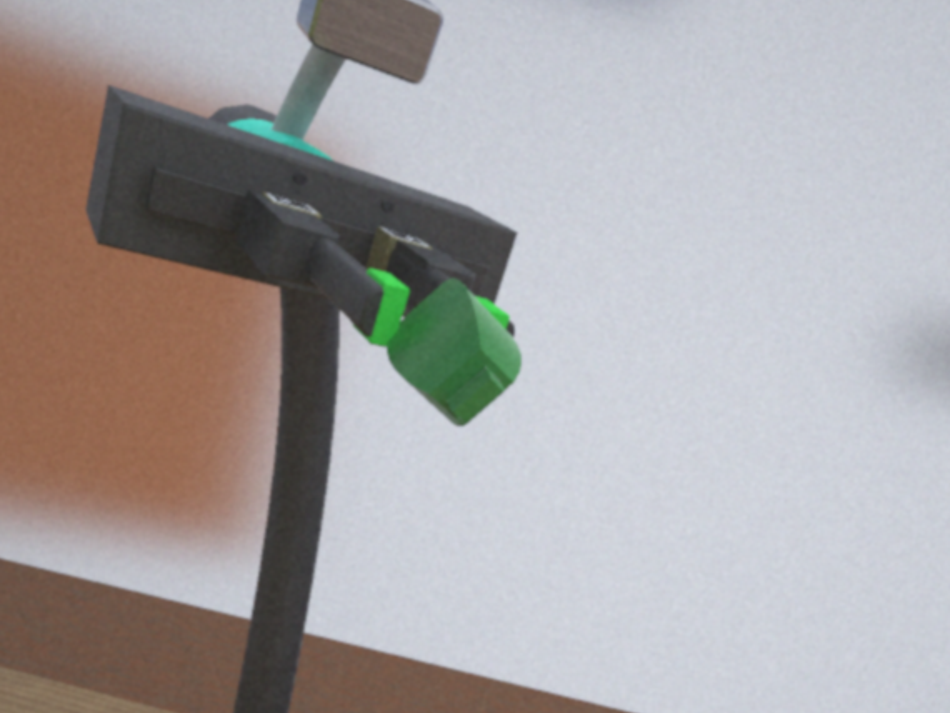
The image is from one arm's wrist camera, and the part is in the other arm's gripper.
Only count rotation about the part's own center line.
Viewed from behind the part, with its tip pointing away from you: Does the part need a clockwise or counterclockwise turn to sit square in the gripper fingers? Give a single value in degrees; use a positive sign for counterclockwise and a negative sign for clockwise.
-29
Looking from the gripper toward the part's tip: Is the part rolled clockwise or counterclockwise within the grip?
counterclockwise
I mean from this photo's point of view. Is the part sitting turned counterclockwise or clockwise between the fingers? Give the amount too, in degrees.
29 deg clockwise
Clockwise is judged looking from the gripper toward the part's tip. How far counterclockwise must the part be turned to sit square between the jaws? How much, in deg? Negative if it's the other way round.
-29
